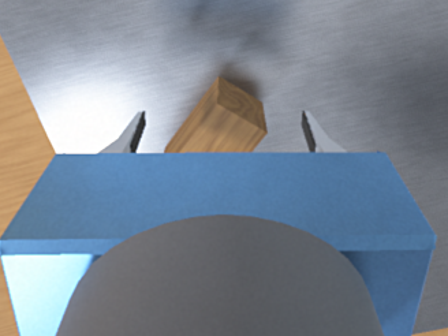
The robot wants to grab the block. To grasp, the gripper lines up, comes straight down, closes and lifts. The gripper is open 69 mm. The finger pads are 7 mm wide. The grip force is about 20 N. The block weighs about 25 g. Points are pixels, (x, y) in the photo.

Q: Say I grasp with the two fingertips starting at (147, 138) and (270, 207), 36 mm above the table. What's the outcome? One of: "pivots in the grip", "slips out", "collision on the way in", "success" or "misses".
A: misses
